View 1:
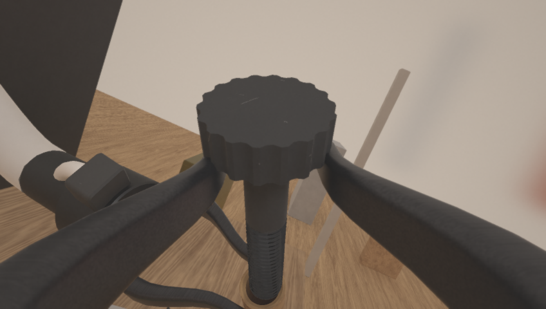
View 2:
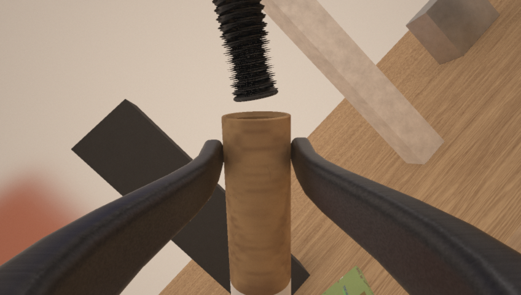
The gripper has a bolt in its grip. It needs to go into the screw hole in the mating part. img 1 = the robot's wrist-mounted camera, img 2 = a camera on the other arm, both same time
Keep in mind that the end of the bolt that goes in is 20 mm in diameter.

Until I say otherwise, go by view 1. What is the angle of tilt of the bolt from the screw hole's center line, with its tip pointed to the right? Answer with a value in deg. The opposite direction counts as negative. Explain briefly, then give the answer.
Tip at [265, 284]
50 mm back along its center line: [266, 234]
If it were straight, that would be at [262, 249]
The difference has a component of 5.1 px to the right
At about 2.05 px/mm, that's 5.1 / 2.05 = 2.5 mm
Its tail end leans asin(2.5 / 50) = 3° that way, so its tip points to the left
Answer: -3

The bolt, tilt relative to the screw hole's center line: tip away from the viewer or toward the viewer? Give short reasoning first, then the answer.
If it were straight, the bolt would be seen about 18° from end-on
It's seen about 27° from end-on
Its tail end leans 27 - 18 = 9° away from the viewer, so its tip points toward the viewer
Answer: Toward

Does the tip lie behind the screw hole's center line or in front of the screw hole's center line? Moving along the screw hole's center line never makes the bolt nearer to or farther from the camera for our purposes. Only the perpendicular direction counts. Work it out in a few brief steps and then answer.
View 1: tip at [265, 284], screw hole at [262, 285]
View 2: tip at [256, 97], screw hole at [256, 114]
Let g be the gap along the axis, d the offset away from view 1's camera, and s the offset to the right in view 1
s ≈ 1.9 mm
In view 1 it looks 0.6 mm out along the axis: 0.3 g + 0.95 d - 0.01 s = 0.6
In view 2 it looks 7.5 mm out along the axis: 0.99 g - 0.07 d + 0.1 s = 7.5
Solving: g = 7.3 mm, d = -1.6 mm
Answer: In front

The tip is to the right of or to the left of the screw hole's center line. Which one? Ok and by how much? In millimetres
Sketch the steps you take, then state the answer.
Tip at [265, 284], screw hole at [262, 285]
Gap along the axis ≈ 7.2 mm
Pushed straight in, it lands at [265, 288]
Its miss has a component of 3.1 px to the right
Scale that way ≈ 1.61 px/mm
Offset = 3.1 / 1.61 = 1.9 mm
Answer: Right, 1.9 mm
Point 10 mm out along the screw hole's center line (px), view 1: [261, 280]
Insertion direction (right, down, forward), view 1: [0.01, 0.65, 0.76]
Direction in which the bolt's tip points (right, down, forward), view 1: [-0.02, 0.77, 0.64]
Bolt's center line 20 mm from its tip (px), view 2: [246, 47]
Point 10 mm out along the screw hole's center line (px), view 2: [255, 90]
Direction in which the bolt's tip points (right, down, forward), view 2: [0.18, 0.94, 0.28]
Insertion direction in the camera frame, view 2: [0.02, 0.97, 0.23]
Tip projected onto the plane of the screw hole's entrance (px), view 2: [256, 114]
